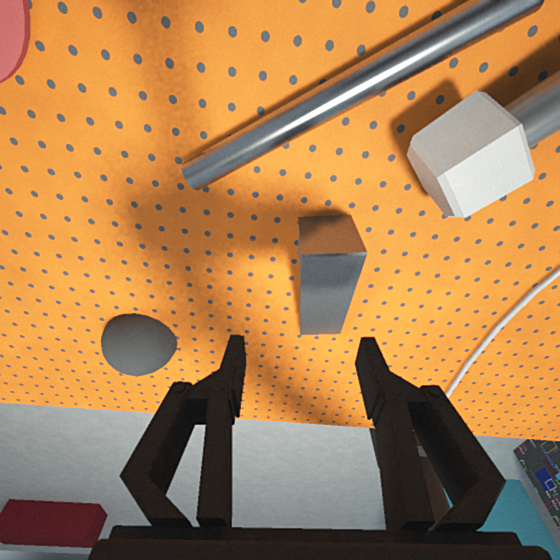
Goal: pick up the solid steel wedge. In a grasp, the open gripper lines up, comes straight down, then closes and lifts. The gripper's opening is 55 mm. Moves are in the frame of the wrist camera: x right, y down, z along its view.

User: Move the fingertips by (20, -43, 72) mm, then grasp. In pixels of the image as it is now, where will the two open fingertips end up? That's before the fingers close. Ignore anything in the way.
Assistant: (284, 267) and (359, 267)

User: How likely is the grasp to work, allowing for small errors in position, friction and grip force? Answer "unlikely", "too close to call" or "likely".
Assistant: likely

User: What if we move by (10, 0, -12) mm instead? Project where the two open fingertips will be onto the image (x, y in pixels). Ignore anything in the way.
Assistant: (264, 354) and (386, 356)

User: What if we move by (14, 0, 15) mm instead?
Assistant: (275, 342) and (376, 343)
